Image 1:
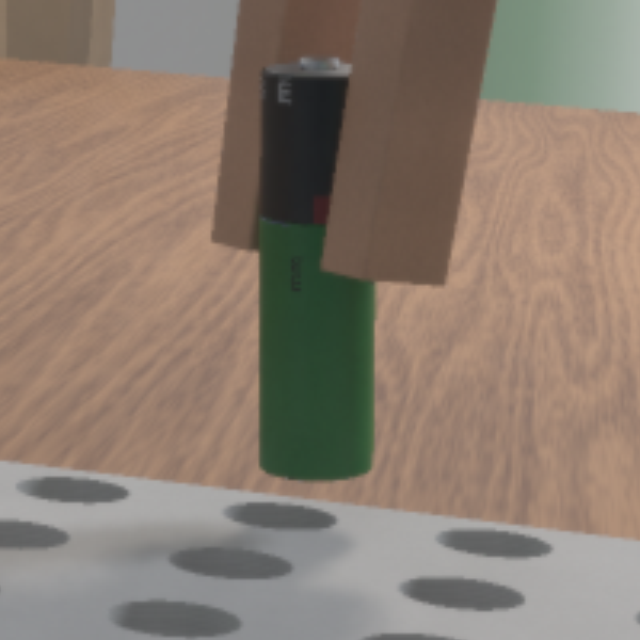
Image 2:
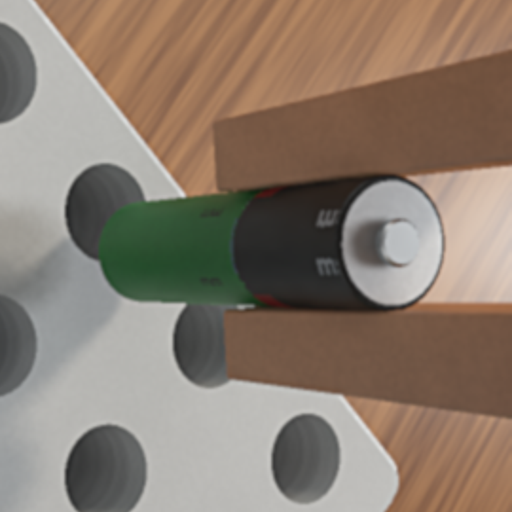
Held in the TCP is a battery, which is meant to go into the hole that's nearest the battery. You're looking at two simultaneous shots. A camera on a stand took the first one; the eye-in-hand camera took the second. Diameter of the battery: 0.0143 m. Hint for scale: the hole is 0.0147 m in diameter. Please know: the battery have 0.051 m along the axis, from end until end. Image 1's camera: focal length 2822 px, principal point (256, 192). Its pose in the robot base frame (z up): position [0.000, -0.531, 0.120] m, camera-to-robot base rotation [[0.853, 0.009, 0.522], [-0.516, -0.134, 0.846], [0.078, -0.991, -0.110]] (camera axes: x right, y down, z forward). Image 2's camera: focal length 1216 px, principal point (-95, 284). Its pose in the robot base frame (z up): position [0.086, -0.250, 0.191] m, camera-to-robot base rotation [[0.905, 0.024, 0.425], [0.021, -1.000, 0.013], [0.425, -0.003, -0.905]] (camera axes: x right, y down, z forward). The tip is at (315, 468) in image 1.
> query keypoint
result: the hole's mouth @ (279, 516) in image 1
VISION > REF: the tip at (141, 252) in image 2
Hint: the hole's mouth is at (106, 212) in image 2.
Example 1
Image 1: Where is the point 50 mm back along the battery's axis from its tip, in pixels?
(319, 68)
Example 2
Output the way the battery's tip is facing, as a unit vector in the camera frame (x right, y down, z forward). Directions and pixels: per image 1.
[0.00, 0.99, 0.17]
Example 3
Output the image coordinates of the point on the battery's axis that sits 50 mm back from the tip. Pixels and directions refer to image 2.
(393, 243)
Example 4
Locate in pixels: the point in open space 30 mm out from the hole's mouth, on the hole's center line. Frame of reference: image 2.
(244, 199)
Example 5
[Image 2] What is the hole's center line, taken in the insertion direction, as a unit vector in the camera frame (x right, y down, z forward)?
[-0.43, 0.00, 0.91]
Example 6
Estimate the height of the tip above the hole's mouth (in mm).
7.5 mm
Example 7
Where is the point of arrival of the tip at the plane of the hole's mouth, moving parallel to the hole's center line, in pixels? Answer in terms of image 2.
(111, 253)
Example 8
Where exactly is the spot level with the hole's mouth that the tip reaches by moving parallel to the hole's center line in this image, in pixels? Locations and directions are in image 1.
(311, 526)
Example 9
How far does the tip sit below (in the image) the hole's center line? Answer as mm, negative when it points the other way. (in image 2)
+6.0
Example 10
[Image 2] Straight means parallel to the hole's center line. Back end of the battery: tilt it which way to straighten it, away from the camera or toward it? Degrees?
Away from the camera, 5.3°
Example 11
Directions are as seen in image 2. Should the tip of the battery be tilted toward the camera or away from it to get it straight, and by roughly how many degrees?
Toward the camera, 5.3°
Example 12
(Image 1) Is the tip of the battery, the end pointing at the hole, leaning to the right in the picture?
Yes
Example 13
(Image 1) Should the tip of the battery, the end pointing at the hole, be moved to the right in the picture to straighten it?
No
